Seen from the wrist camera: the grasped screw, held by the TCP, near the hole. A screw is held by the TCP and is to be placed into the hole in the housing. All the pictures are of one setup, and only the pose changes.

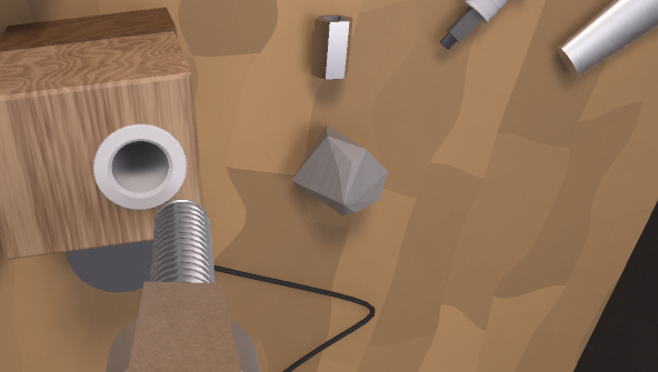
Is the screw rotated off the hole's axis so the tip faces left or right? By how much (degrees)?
Right, 6 deg
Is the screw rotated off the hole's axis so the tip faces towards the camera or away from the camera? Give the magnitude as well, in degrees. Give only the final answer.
Towards, 1 deg
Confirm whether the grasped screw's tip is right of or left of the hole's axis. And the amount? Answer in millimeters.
Right, 11.3 mm
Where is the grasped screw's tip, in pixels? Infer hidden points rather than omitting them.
(182, 222)

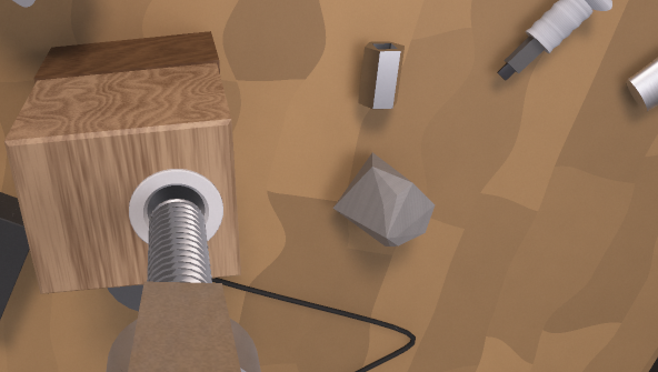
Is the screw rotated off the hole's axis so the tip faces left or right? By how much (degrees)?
0 deg
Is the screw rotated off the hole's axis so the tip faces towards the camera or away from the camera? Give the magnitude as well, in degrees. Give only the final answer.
0 deg
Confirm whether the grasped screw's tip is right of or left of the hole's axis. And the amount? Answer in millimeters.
0.0 mm
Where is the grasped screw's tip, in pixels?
(176, 221)

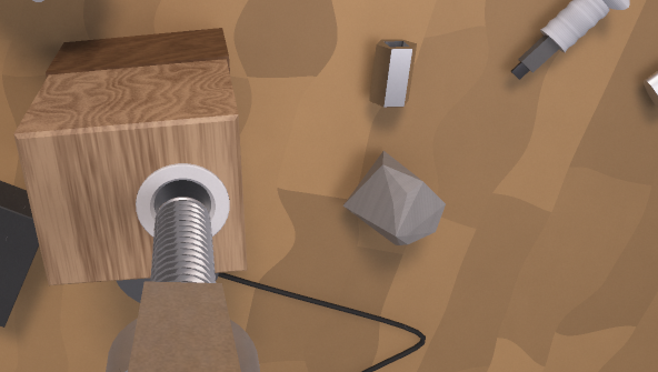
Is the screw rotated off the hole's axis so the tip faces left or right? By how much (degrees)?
0 deg
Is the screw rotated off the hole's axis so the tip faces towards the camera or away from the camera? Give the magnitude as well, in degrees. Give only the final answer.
0 deg
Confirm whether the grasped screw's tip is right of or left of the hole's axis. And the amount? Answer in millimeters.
0.0 mm
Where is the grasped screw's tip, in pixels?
(182, 220)

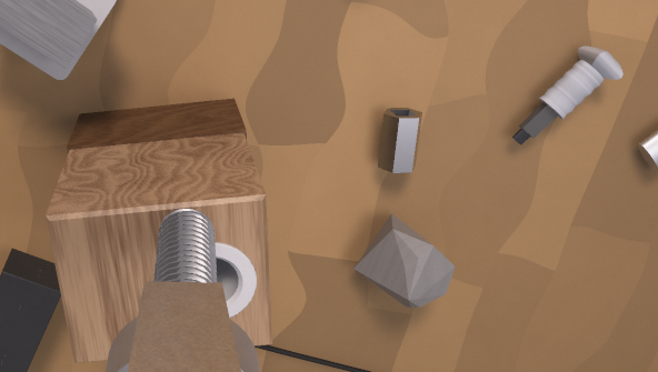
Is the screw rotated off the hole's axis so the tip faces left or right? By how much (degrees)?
Right, 3 deg
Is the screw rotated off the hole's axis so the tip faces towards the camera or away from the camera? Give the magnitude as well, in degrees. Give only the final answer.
0 deg
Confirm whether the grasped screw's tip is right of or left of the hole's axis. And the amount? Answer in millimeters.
Left, 6.6 mm
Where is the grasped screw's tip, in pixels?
(186, 231)

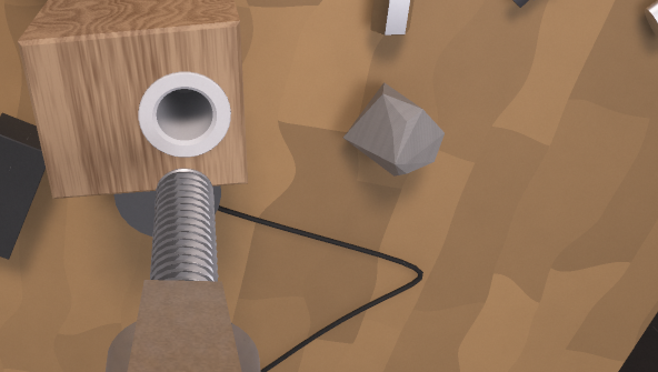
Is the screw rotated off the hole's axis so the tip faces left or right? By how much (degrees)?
Right, 1 deg
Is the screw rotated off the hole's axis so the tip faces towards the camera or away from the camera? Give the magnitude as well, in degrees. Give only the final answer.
Towards, 7 deg
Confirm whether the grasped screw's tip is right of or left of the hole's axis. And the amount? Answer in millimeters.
Left, 0.2 mm
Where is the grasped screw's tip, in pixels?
(184, 189)

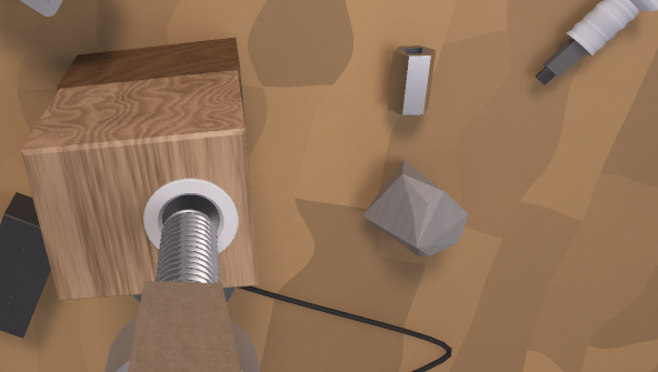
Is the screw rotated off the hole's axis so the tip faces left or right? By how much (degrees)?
0 deg
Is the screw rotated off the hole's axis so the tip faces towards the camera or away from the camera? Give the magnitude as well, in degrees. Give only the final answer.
Away, 3 deg
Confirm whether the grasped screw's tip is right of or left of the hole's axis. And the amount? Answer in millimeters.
Left, 0.4 mm
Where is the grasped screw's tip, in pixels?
(189, 233)

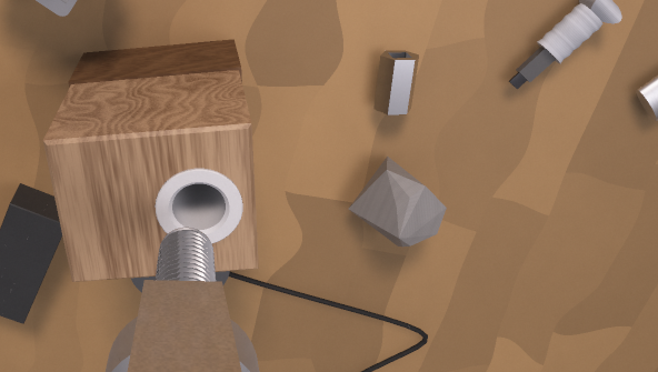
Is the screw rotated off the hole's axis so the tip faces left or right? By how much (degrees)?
Right, 1 deg
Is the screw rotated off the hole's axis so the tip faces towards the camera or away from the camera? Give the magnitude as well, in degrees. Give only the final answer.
Away, 9 deg
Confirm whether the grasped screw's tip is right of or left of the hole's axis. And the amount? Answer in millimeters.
Left, 5.0 mm
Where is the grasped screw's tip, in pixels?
(186, 251)

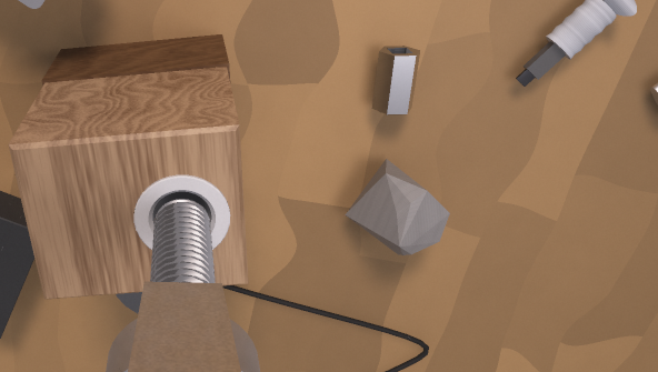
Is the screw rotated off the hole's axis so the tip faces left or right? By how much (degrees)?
0 deg
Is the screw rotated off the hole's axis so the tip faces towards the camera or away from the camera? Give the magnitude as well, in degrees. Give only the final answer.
0 deg
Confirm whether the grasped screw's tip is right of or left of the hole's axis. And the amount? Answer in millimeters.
0.0 mm
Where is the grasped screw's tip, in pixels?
(182, 222)
